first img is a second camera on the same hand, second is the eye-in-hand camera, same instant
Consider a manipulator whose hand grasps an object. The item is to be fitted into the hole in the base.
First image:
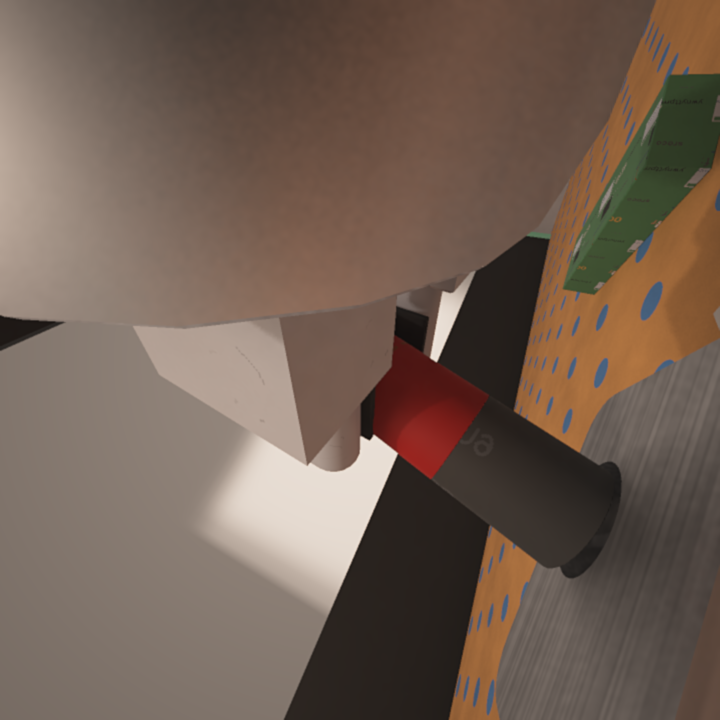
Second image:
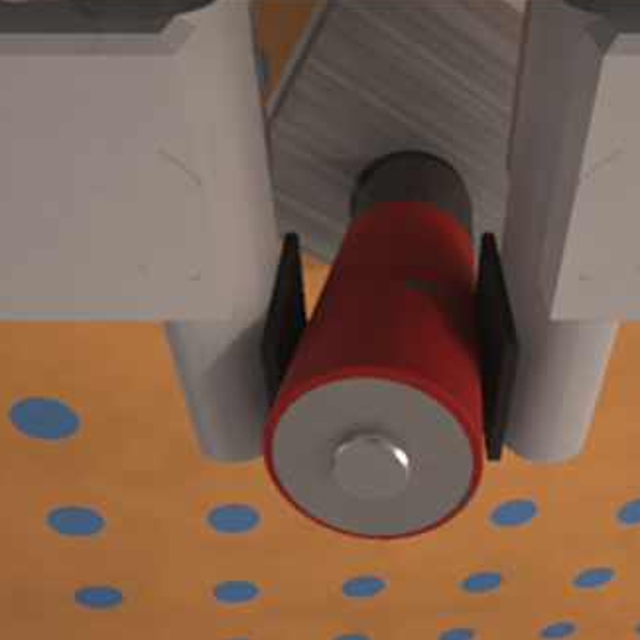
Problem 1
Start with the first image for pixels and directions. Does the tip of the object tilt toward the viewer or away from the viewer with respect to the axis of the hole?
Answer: Away
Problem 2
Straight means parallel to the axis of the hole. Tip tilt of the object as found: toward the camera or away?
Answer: As found, the tip is tilted 3° away from the camera.
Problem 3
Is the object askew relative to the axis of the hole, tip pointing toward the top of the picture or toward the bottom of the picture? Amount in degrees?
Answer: Down, 9°
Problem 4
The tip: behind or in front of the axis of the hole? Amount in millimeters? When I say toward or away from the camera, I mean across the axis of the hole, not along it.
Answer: In front, 0.4 mm
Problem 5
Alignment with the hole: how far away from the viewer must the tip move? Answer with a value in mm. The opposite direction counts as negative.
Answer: 0.4
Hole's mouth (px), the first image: (587, 517)
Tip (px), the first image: (574, 517)
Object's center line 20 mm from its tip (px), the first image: (477, 449)
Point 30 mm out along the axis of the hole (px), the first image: (435, 439)
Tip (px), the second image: (415, 213)
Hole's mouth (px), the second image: (408, 207)
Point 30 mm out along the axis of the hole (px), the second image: (413, 298)
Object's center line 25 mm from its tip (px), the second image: (405, 268)
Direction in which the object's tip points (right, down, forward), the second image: [0.09, -0.50, 0.86]
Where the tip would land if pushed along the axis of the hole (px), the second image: (414, 209)
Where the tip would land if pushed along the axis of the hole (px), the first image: (585, 523)
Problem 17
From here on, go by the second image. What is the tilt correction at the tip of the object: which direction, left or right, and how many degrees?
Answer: Left, 5°
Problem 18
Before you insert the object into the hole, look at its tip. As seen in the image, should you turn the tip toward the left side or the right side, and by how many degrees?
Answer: The left side, 5 degrees
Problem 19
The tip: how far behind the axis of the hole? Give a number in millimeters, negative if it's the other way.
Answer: 0.5
